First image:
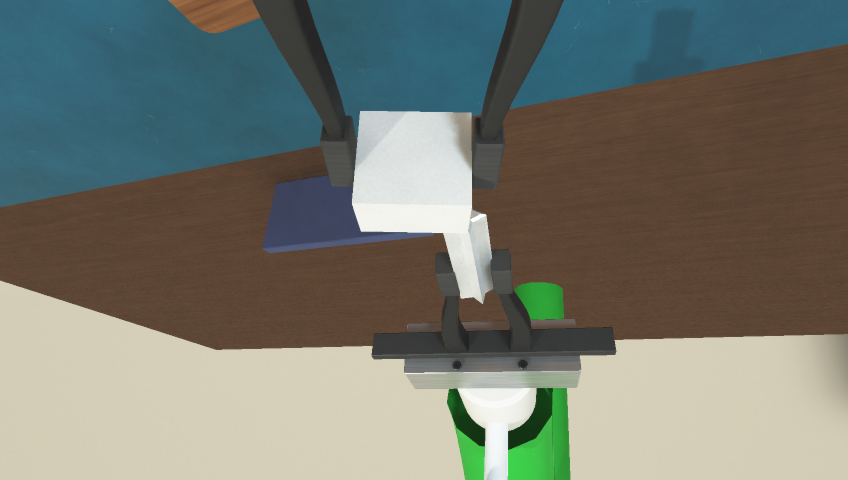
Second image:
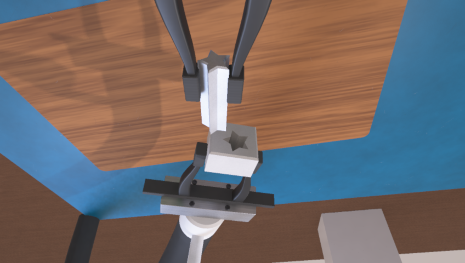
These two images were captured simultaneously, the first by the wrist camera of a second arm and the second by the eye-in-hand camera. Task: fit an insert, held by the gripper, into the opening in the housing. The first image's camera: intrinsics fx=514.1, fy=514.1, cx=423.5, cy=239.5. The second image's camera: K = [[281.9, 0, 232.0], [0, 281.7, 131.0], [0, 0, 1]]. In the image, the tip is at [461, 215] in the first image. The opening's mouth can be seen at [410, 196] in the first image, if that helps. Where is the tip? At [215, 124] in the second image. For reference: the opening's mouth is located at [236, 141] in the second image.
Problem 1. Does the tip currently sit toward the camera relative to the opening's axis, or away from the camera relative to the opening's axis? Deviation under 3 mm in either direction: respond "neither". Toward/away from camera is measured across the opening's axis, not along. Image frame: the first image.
neither
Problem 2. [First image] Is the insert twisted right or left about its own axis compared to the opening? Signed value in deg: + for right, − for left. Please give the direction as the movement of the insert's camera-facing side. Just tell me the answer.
0
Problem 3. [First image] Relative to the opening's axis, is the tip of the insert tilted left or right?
Left
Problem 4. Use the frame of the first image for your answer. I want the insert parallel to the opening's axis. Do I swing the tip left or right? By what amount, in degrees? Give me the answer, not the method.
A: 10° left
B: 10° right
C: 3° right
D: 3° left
B
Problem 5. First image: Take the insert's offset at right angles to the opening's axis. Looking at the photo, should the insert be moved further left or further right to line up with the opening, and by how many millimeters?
Further left, 16.9 mm
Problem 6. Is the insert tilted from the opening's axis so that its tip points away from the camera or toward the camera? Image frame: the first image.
Away
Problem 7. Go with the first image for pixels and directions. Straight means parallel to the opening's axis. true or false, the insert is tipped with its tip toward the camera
false
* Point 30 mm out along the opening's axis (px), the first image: [413, 232]
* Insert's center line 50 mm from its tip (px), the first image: [475, 283]
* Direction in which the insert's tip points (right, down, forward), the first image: [-0.18, -0.54, -0.82]
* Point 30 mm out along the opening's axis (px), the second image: [248, 109]
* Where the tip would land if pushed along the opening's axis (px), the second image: [211, 137]
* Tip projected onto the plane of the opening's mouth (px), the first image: [463, 198]
